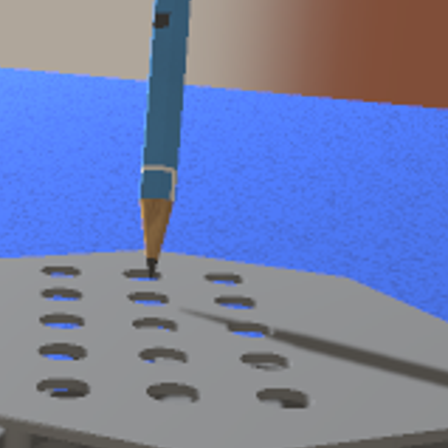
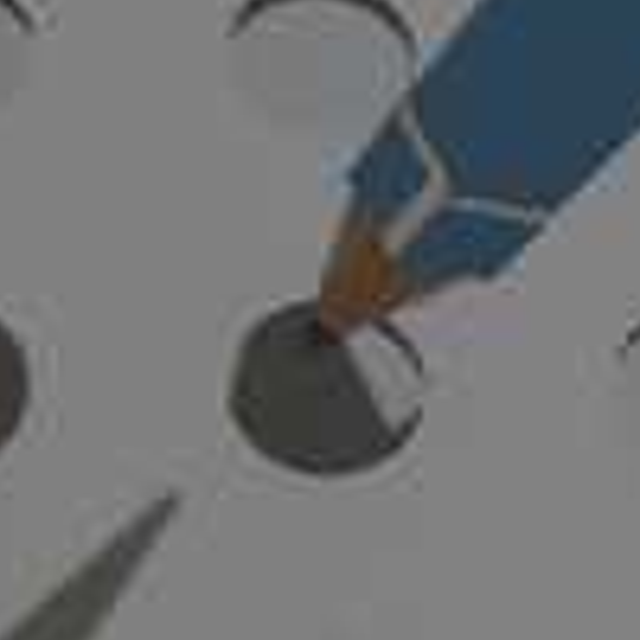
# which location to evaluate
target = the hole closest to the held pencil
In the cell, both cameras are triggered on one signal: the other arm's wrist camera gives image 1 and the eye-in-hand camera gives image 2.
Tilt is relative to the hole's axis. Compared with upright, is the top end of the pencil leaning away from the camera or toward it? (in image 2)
toward

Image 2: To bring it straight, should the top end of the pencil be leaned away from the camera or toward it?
Lean it 3 degrees away from the camera.

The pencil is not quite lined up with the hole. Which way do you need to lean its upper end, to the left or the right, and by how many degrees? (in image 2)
To the left, 21°

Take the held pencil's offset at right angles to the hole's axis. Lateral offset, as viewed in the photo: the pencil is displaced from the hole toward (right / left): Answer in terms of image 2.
Left
